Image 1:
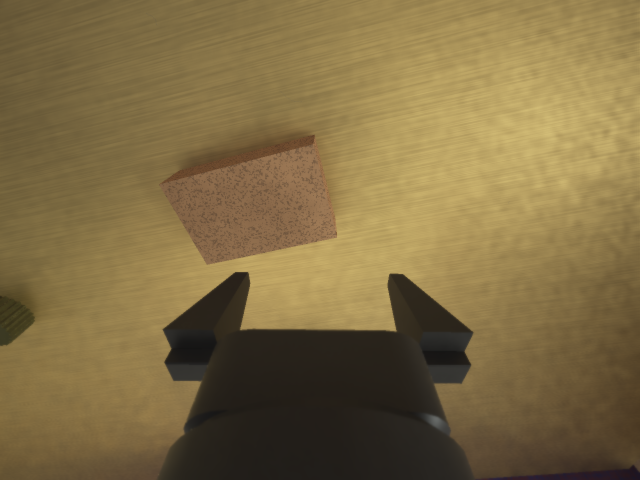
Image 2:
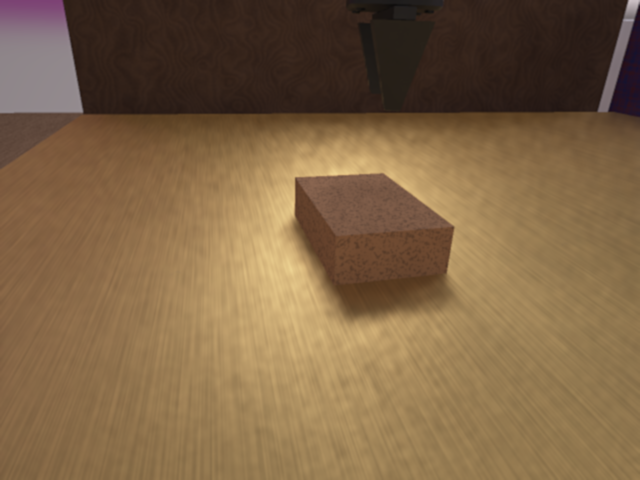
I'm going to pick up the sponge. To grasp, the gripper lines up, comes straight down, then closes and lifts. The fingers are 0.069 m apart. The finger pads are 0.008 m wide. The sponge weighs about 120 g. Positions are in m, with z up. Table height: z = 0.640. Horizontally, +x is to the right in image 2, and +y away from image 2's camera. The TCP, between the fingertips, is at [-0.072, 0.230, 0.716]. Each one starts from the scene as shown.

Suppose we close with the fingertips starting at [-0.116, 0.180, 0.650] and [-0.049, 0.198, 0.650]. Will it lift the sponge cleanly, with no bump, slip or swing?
Yes.

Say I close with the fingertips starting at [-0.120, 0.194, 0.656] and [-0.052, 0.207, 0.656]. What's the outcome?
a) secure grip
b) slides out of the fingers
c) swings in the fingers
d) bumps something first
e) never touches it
a

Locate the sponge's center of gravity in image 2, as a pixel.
[362, 220]

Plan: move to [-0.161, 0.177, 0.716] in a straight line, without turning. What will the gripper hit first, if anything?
Nothing

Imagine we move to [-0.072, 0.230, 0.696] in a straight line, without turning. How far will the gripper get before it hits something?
All the way

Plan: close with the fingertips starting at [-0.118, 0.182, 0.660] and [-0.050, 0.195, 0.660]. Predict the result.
It's held firmly, and lifts cleanly.
